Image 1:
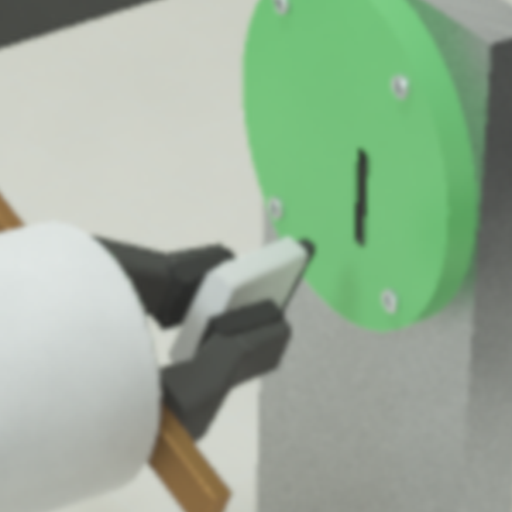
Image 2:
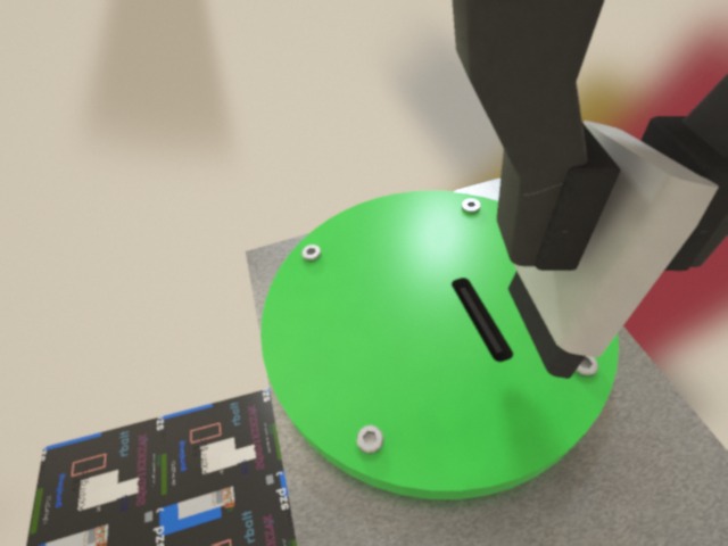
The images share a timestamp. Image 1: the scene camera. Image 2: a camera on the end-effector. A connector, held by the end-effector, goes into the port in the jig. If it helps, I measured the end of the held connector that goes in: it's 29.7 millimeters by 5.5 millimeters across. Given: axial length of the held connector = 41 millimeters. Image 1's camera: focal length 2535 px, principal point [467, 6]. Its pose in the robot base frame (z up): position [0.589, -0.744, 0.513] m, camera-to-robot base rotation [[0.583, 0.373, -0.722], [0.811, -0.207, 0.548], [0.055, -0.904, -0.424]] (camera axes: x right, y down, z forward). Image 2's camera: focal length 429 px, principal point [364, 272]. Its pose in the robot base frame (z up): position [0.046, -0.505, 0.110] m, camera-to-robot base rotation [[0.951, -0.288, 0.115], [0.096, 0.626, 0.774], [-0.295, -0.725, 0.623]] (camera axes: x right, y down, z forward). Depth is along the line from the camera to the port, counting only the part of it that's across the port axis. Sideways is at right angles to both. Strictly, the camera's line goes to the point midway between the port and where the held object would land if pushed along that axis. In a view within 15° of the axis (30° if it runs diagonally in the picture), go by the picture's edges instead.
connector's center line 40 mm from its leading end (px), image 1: [202, 322]
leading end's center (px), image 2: [535, 327]
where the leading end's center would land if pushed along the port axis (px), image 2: [517, 373]
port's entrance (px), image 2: [480, 316]
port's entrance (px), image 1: [361, 198]
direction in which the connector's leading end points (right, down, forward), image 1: [0.51, -0.17, 0.84]
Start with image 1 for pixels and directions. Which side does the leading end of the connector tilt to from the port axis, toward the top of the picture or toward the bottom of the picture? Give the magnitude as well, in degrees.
up, 4 deg
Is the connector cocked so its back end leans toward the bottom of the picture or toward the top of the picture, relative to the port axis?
down
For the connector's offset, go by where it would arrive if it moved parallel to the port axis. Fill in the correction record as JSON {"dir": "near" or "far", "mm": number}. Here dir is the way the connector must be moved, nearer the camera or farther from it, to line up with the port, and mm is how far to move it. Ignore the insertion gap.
{"dir": "near", "mm": 10.6}
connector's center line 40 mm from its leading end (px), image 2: [636, 156]
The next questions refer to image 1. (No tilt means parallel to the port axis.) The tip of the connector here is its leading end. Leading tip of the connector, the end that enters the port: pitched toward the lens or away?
Away
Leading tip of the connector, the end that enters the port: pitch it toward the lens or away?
Toward the lens
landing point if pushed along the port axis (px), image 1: [360, 260]
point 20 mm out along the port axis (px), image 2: [489, 273]
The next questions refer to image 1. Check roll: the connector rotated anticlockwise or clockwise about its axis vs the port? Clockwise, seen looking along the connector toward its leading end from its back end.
clockwise
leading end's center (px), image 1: [290, 282]
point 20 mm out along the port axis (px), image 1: [299, 216]
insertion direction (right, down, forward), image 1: [0.81, -0.21, 0.55]
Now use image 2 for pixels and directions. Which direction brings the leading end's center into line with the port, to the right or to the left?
left
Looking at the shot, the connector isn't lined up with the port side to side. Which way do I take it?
Left
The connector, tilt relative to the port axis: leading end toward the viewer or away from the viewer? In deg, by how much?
toward, 23 deg
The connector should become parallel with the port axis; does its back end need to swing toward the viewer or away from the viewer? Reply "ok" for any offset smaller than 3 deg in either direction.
toward
